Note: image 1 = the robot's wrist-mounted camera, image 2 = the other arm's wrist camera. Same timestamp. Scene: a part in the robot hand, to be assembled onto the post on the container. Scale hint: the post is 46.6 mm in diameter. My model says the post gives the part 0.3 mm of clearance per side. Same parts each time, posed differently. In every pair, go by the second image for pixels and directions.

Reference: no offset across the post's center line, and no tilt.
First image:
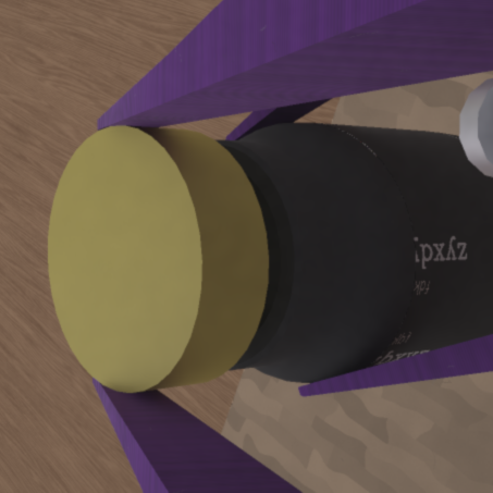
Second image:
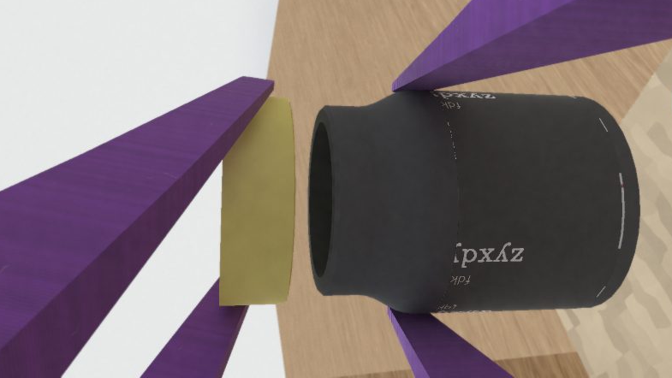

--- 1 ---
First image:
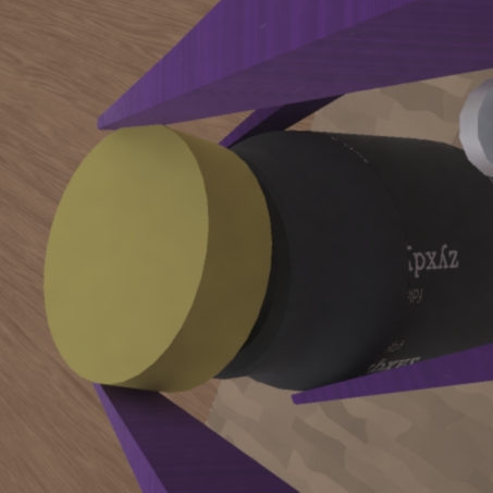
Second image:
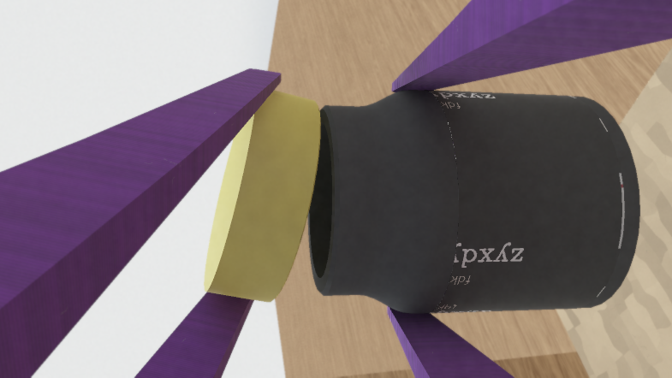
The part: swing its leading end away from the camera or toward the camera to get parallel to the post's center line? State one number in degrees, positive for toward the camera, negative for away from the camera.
5
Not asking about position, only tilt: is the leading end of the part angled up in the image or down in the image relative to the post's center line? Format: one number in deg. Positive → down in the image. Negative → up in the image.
12
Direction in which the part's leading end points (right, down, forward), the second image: [0.94, 0.23, 0.25]

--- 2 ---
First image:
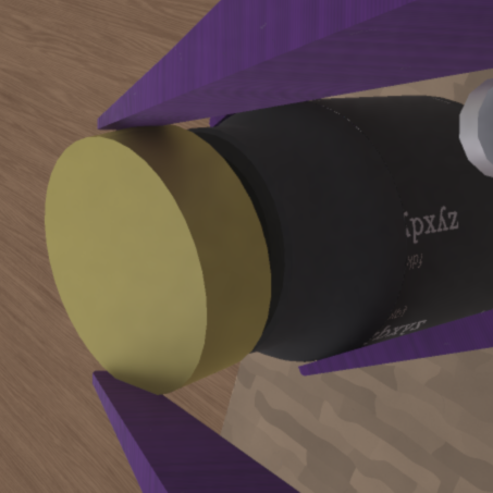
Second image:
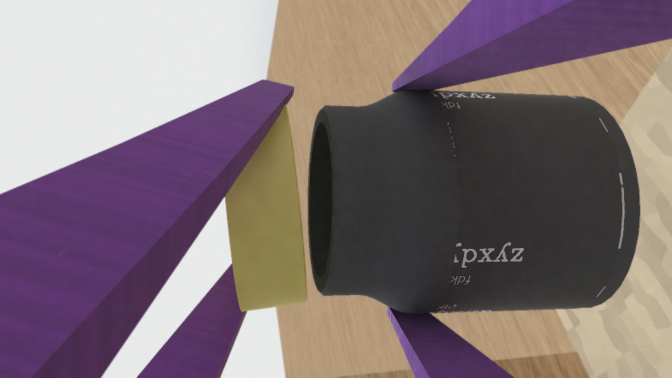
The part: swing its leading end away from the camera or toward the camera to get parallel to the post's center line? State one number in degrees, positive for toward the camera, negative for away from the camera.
-4
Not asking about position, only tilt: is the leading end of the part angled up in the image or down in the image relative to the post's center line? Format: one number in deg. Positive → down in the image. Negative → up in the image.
-7
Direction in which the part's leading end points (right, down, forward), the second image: [0.98, -0.10, 0.14]

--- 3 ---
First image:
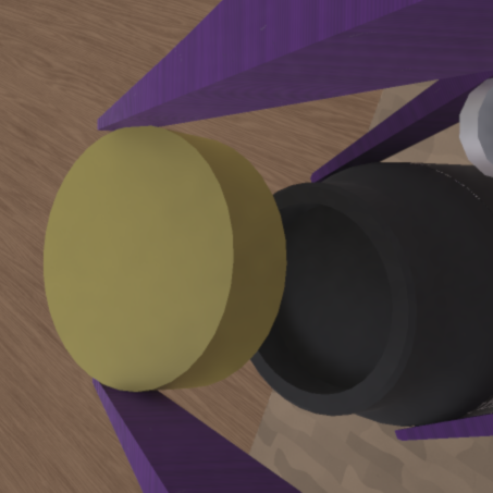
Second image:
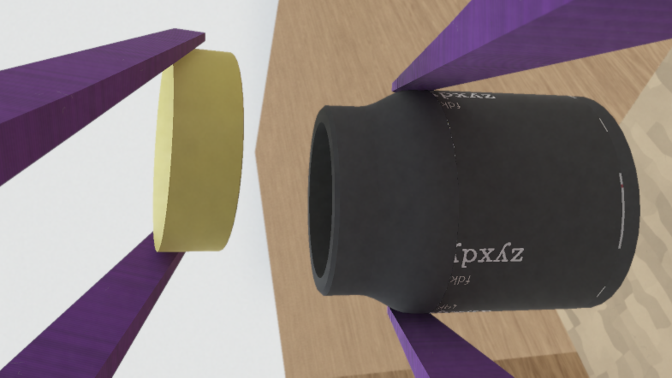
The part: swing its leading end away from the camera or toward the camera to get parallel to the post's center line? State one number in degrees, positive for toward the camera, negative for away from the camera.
10
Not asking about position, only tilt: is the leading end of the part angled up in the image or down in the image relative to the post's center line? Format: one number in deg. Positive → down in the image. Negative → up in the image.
1
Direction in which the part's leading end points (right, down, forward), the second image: [0.93, 0.06, 0.36]
